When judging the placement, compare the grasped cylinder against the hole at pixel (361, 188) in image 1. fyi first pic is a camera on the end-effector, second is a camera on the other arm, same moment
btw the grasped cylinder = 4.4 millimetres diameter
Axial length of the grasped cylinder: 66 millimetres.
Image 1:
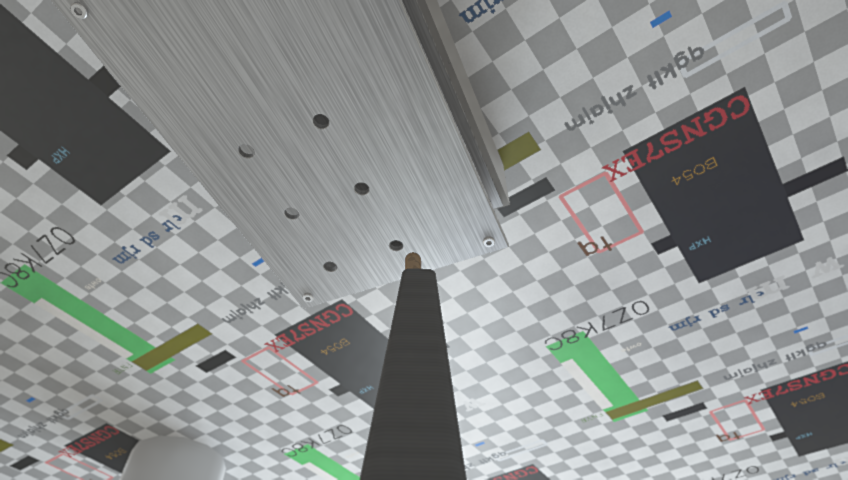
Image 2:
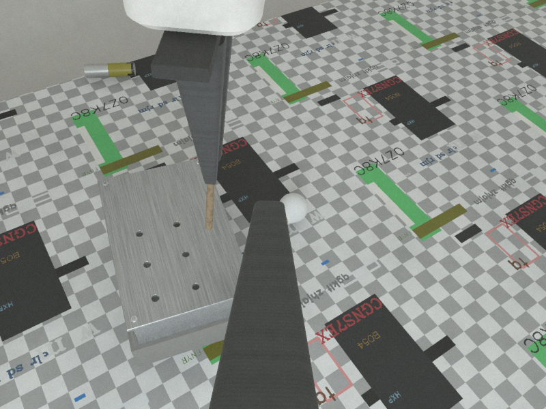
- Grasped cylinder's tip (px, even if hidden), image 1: (413, 258)
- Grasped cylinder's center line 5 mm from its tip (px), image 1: (413, 266)
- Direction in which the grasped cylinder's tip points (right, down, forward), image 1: [-0.03, -0.35, 0.94]
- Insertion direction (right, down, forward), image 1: [0.01, -0.65, 0.76]
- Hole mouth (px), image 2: (185, 253)
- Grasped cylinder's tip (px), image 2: (208, 228)
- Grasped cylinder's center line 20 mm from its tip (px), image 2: (210, 200)
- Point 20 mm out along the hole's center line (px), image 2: (183, 236)
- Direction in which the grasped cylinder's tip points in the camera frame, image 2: [-0.10, 0.85, 0.52]
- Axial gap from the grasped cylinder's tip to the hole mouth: 31.9 mm
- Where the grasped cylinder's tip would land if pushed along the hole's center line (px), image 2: (211, 256)
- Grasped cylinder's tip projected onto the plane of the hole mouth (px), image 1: (415, 190)

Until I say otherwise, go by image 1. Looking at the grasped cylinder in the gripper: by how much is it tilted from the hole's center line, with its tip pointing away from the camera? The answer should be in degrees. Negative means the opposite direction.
20

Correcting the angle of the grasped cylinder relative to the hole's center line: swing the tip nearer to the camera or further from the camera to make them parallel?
Nearer

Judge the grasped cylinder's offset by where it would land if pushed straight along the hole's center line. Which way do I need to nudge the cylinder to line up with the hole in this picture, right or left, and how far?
Left, 16.8 mm

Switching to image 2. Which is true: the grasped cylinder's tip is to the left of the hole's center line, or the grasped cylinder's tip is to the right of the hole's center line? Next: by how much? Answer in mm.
16.3 mm right

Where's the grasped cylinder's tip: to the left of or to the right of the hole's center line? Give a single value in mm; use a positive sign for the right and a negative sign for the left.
16.3

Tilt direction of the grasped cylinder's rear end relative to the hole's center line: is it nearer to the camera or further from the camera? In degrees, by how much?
19° further
